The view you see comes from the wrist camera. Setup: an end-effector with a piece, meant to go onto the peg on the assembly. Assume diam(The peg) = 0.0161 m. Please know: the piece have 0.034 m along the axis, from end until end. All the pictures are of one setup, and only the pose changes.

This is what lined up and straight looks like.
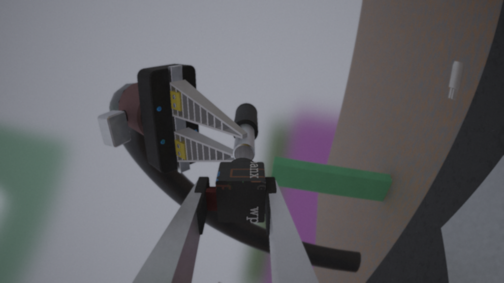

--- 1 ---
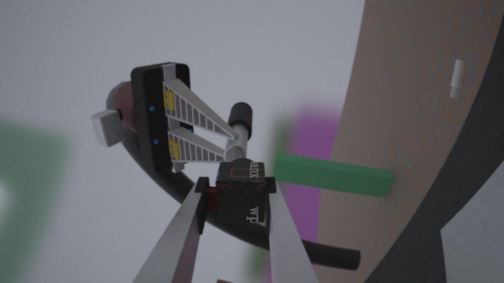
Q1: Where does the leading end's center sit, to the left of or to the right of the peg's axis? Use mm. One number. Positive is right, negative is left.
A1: +6

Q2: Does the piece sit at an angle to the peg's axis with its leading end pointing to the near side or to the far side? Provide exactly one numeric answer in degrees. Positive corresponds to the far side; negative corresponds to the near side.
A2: +2

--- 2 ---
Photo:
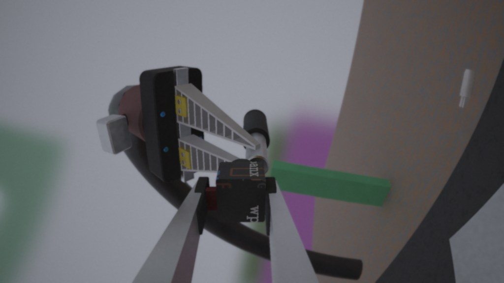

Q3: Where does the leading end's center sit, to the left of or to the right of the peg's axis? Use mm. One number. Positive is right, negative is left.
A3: -10

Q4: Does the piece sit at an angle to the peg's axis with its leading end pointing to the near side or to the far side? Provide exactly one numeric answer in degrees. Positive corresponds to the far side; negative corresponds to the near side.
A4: +2

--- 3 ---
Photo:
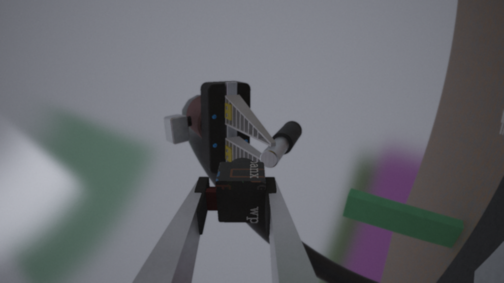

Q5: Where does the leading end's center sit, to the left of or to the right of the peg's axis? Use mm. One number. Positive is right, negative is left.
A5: 0

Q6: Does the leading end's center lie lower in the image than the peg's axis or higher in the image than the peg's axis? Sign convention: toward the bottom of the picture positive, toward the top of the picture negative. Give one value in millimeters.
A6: -13

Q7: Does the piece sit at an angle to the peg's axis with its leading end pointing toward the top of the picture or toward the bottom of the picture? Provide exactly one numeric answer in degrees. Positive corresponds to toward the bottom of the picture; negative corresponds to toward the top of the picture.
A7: -5
